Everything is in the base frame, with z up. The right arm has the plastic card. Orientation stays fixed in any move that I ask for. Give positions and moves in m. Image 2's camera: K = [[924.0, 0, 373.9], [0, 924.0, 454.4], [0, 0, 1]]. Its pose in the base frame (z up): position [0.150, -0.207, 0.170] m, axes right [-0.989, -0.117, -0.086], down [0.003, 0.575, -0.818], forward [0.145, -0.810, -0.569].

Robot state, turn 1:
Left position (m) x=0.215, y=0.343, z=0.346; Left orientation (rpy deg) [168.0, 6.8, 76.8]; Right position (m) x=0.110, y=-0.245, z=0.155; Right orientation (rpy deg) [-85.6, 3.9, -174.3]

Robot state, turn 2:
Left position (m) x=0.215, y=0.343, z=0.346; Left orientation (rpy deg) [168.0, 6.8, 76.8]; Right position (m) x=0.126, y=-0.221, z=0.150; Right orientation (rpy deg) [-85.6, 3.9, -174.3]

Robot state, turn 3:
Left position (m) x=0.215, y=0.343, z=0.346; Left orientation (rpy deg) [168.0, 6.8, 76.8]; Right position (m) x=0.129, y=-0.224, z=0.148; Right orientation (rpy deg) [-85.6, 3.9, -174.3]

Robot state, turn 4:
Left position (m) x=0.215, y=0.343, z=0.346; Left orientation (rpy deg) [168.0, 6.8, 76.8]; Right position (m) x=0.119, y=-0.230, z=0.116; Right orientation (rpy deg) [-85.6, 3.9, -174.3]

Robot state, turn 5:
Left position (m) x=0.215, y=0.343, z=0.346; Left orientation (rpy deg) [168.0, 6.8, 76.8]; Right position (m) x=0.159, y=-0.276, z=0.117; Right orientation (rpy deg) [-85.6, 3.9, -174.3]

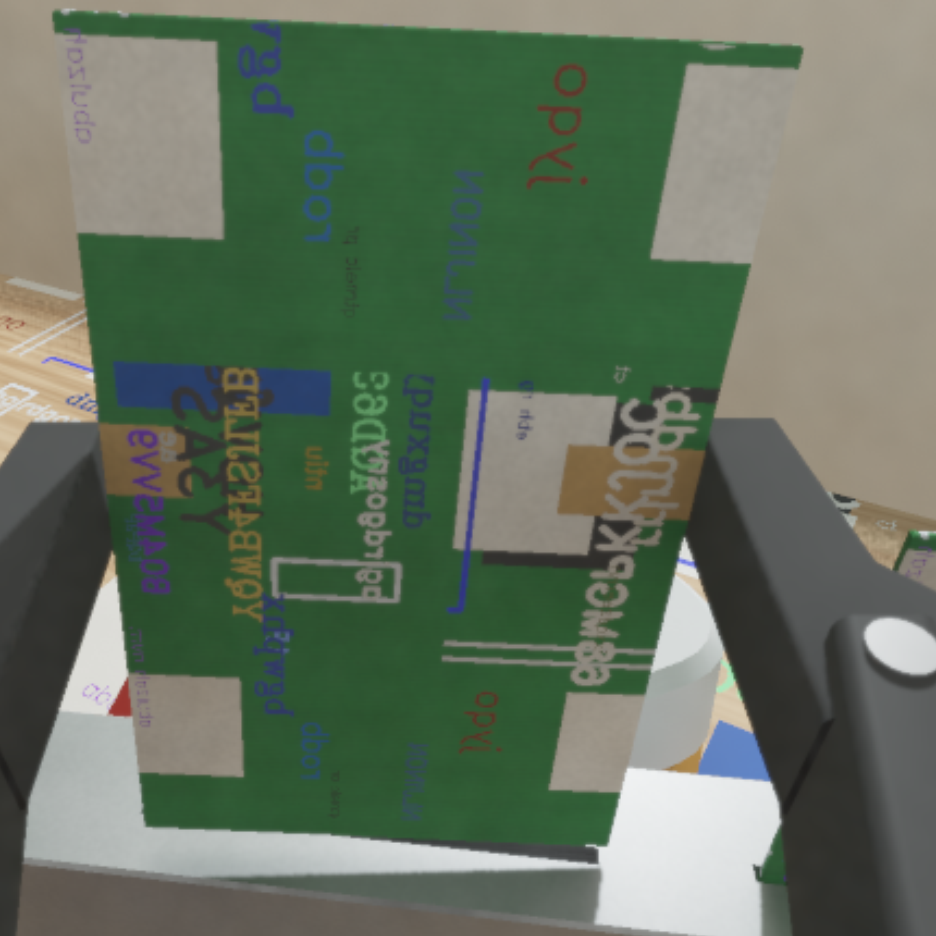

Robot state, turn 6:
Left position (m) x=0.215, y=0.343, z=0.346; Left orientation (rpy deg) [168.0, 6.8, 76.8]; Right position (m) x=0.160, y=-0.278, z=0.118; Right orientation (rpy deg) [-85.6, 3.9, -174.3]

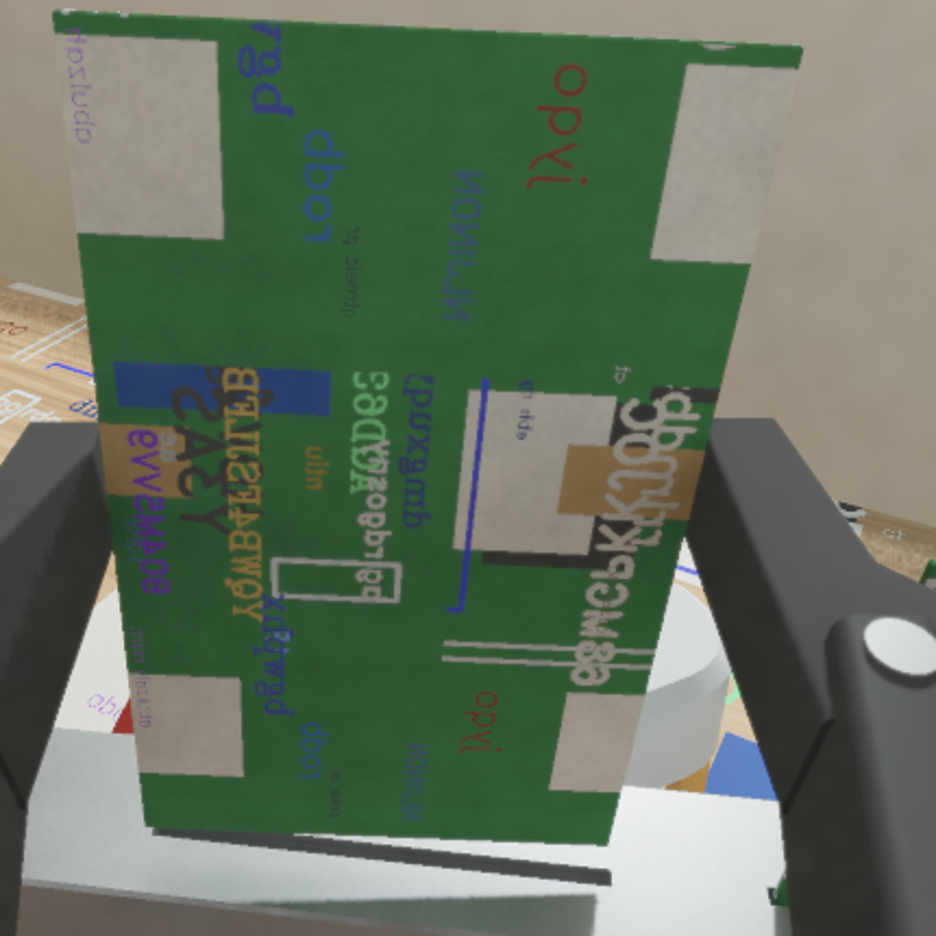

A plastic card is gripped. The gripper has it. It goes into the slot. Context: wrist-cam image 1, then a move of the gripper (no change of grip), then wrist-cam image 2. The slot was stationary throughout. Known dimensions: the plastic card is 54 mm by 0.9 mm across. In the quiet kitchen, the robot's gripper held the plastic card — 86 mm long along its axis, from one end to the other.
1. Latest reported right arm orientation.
[-85.6, 3.9, -174.3]

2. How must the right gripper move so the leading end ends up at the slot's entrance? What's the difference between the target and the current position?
x=0.000, y=0.000, z=-0.004

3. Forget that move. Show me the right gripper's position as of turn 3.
x=0.129, y=-0.224, z=0.148

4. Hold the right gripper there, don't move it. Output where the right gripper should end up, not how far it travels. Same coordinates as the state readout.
x=0.160, y=-0.278, z=0.118
